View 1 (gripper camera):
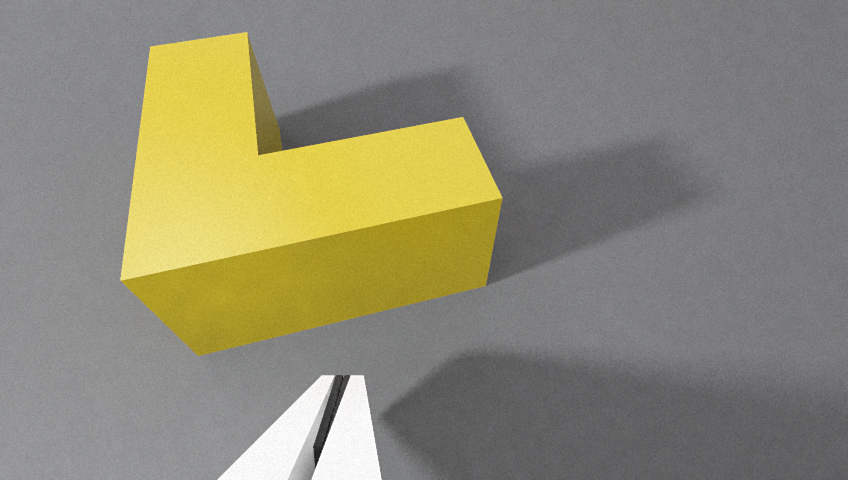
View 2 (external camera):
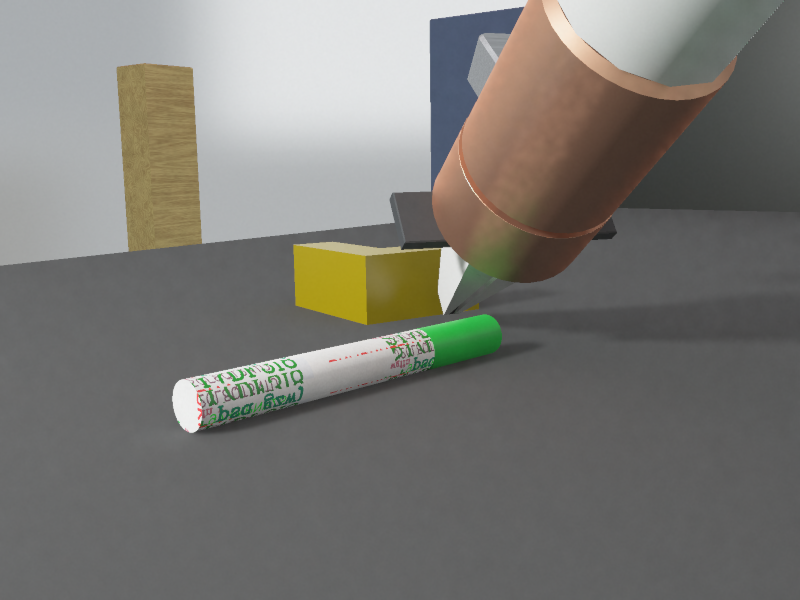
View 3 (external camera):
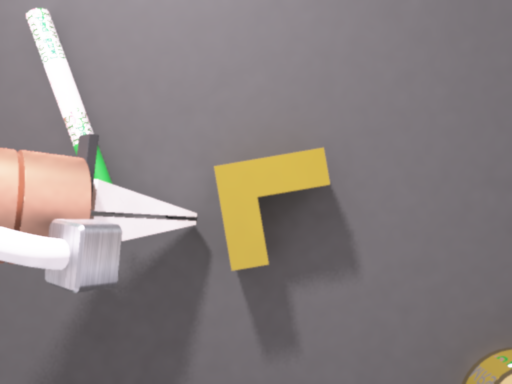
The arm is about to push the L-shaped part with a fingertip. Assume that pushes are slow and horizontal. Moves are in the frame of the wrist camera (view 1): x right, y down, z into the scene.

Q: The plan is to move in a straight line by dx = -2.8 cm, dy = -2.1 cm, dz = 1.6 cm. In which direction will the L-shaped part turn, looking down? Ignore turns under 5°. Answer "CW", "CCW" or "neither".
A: CW

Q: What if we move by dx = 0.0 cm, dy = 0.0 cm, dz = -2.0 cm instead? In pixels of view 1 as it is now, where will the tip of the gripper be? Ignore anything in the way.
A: (324, 443)

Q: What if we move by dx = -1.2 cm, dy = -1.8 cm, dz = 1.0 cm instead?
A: (297, 300)

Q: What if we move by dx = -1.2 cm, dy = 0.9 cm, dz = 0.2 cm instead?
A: (285, 440)
